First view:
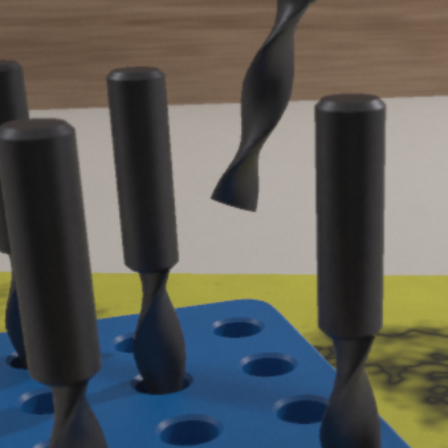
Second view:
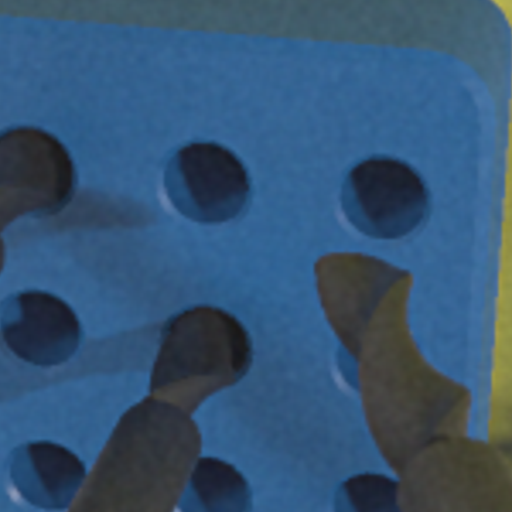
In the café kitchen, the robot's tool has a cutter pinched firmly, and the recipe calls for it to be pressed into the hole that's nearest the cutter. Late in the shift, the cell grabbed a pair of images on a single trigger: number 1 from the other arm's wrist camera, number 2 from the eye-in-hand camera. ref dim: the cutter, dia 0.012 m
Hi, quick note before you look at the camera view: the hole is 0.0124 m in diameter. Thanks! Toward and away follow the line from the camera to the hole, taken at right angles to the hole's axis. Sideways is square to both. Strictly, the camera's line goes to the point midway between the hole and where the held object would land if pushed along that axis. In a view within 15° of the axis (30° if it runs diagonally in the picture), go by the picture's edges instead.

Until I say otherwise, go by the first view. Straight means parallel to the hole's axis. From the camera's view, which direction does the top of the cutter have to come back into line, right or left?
Left

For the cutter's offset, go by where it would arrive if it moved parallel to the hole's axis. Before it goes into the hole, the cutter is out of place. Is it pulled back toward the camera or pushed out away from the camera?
Pushed out

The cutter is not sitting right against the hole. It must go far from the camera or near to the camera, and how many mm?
Near to the camera, by 3 mm.

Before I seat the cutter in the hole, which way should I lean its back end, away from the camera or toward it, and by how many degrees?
Toward the camera, by 4 degrees.

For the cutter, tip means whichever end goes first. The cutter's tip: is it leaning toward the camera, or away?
toward

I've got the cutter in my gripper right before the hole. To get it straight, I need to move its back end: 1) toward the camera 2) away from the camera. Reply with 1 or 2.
1
